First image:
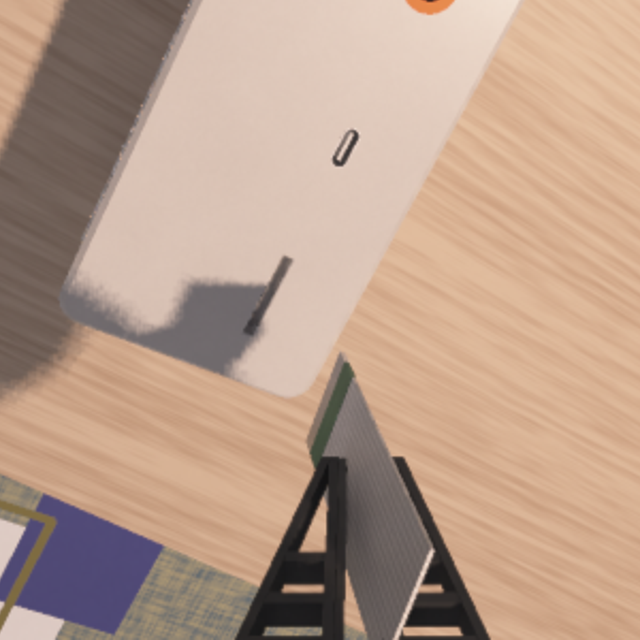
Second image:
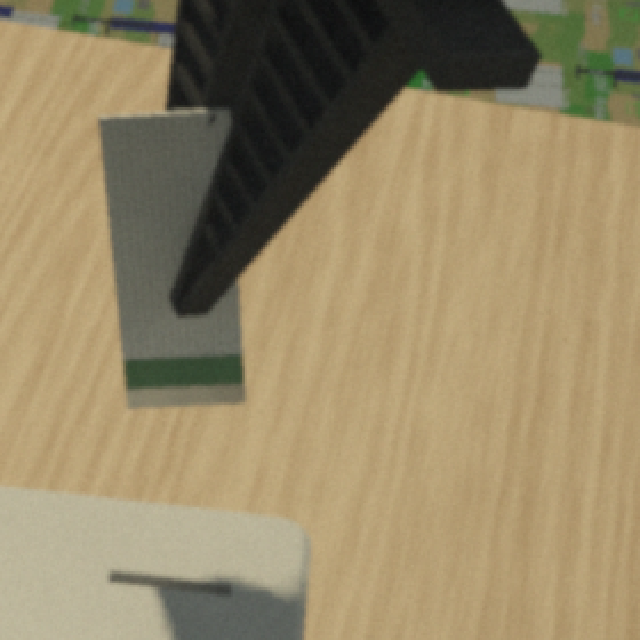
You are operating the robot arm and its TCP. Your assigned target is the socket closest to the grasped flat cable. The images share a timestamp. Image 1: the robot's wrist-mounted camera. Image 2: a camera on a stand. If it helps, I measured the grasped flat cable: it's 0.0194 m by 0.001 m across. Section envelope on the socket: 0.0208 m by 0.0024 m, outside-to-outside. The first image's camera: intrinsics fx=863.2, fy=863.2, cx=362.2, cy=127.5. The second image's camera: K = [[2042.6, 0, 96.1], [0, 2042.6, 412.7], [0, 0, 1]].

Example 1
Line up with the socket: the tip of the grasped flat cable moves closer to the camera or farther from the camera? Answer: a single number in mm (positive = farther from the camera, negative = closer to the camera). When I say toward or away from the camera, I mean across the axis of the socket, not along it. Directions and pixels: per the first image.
-6
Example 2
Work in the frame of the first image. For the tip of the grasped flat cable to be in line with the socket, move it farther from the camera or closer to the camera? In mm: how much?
6 mm closer
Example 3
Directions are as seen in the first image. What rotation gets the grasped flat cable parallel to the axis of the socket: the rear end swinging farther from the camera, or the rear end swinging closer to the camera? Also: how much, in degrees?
4 deg farther
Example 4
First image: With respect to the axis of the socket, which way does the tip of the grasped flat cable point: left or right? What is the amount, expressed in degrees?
7 deg left
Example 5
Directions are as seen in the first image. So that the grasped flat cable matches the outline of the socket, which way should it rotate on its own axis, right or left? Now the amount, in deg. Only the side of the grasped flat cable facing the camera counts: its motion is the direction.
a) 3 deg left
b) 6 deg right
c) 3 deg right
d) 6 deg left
b
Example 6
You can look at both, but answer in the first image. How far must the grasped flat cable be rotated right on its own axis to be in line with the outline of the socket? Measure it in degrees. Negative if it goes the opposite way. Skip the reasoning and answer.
6
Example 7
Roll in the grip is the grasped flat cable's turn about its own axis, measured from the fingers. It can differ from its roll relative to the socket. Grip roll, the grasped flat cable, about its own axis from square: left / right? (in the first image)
right
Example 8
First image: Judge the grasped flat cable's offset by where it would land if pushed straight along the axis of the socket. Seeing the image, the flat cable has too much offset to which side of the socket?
The right
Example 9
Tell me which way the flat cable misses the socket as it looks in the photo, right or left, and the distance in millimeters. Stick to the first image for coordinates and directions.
Right, 10 millimeters
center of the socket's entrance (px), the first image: [267, 296]
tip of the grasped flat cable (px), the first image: [325, 396]
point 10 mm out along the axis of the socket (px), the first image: [268, 319]
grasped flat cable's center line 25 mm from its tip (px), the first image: [354, 476]
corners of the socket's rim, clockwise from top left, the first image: [283, 255], [293, 259], [252, 336], [243, 332]
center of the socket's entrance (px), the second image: [170, 582]
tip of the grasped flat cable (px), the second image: [186, 404]
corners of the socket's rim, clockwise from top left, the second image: [110, 570], [231, 584], [230, 595], [108, 581]
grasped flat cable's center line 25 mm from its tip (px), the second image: [176, 279]
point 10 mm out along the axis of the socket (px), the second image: [173, 542]
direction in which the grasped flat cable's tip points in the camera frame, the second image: [0.09, 0.78, 0.62]
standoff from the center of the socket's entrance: 31 mm
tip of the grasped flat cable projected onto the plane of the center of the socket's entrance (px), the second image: [177, 533]
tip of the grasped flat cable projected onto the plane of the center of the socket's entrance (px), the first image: [314, 315]
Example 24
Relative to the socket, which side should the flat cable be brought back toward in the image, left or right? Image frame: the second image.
Left
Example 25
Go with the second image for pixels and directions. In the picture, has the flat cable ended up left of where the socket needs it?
No
